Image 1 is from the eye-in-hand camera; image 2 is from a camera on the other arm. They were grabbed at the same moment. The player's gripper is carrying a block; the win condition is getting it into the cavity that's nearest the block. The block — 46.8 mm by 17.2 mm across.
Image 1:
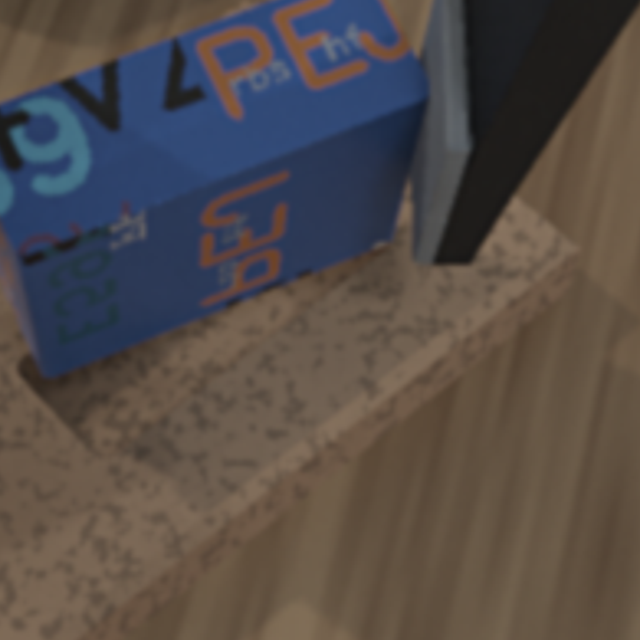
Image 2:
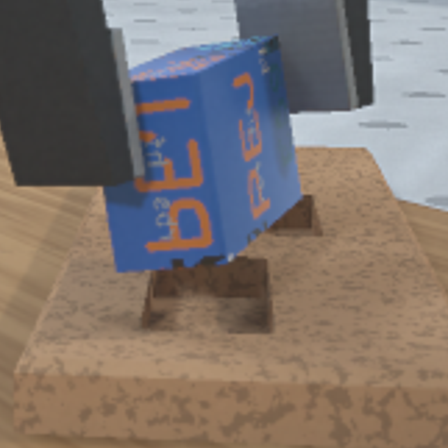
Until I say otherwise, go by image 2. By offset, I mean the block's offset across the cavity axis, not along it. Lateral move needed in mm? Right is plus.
-1 mm
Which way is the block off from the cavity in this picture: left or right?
right
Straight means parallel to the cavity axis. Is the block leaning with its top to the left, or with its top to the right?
Top to the left
